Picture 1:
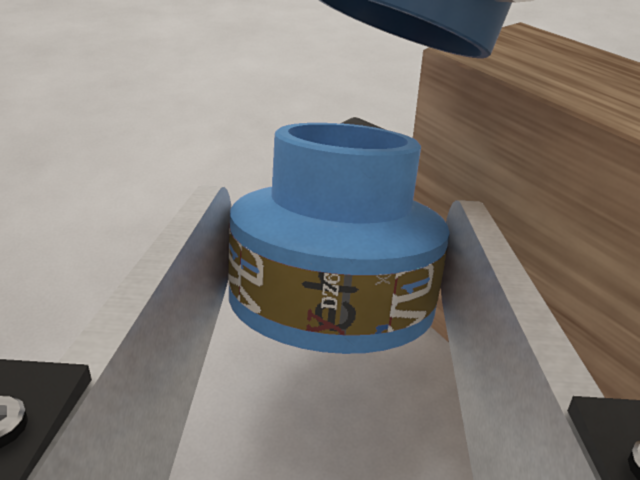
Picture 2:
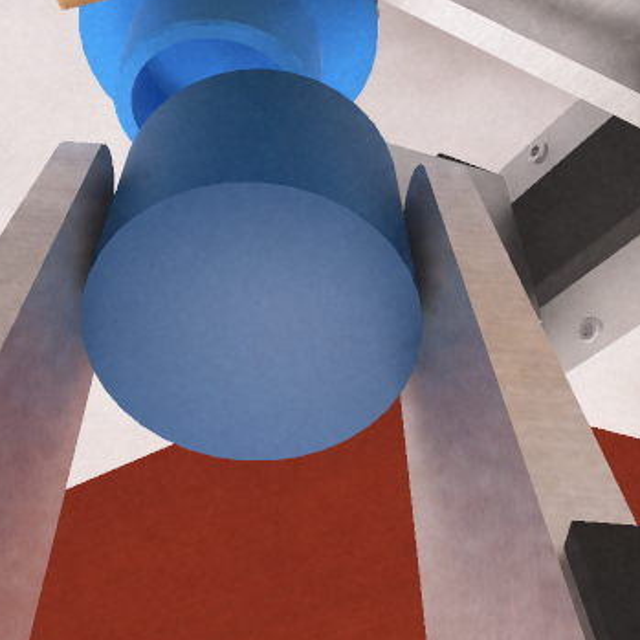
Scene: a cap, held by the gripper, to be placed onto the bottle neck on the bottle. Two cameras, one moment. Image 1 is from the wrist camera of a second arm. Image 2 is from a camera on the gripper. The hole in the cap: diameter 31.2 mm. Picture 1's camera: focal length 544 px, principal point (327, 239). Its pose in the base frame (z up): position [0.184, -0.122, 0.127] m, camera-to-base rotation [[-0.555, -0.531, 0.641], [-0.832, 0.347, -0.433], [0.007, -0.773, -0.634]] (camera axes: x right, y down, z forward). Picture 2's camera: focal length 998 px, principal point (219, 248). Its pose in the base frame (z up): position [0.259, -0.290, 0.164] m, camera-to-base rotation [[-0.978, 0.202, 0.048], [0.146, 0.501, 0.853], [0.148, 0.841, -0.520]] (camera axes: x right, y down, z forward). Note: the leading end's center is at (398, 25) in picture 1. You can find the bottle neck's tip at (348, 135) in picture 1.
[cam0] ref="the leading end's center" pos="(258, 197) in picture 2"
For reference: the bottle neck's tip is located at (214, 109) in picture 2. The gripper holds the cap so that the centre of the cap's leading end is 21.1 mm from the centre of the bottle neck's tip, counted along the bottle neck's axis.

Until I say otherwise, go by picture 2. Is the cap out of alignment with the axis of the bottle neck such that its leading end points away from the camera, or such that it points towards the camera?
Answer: Away
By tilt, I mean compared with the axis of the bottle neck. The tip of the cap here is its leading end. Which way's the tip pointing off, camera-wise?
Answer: Away from the camera.
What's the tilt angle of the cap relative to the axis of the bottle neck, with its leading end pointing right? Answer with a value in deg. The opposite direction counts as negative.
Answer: 0
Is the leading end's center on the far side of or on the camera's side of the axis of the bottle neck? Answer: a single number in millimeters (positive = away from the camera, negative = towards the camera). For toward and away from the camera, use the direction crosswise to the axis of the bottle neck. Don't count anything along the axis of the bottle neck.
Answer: -4
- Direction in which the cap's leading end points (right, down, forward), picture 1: [-0.33, 0.91, 0.26]
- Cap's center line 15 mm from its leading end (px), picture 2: (254, 261)
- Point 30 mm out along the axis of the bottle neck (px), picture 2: (188, 265)
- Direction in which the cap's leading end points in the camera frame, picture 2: [0.07, -0.52, 0.85]
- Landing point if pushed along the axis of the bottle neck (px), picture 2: (270, 92)
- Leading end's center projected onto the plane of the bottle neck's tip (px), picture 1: (383, 143)
